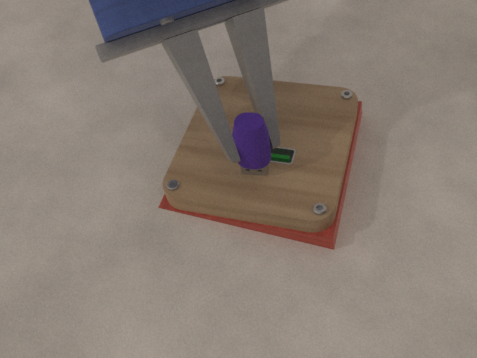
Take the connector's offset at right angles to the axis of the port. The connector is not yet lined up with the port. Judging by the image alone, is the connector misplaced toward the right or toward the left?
Toward the left
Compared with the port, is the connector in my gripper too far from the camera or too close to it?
It's too close to the camera.
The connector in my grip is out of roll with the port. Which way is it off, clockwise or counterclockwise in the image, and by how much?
Counterclockwise, by 6°.
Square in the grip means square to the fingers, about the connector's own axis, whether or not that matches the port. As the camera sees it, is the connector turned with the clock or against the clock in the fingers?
with
